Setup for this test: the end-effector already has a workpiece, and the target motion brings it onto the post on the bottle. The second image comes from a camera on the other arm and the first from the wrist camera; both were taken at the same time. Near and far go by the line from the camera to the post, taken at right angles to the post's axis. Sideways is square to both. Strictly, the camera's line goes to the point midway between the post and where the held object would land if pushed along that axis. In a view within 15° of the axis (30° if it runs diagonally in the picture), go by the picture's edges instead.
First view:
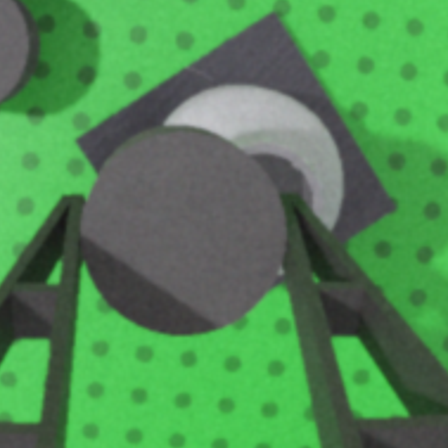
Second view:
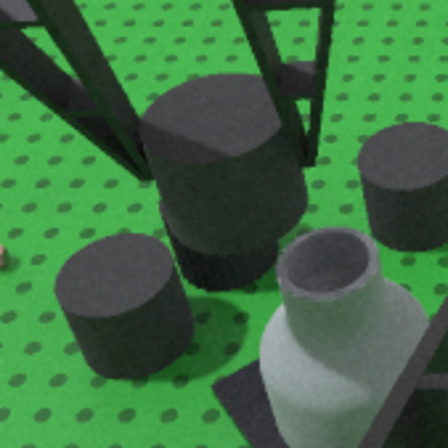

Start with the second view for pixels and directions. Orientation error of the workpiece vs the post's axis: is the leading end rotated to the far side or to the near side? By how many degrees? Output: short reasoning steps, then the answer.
If it were straight, the workpiece would be seen about 48° from end-on
It's seen about 49° from end-on
Its tail end leans 49 - 48 = 1° to the far side, so its leading end points to the near side
So: near side, 1°
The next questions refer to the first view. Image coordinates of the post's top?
(262, 204)
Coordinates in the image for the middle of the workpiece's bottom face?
(177, 212)
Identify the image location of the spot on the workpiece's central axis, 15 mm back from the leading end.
(180, 225)
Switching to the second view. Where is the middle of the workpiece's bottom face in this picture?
(239, 207)
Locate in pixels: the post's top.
(327, 261)
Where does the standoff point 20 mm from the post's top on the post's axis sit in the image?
(313, 199)
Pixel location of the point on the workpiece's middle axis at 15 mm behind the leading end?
(225, 156)
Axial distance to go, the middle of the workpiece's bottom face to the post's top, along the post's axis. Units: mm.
18.3 mm
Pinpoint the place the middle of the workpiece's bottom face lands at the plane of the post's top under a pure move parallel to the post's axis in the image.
(255, 263)
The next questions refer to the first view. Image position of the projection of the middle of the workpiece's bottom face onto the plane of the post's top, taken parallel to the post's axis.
(174, 198)
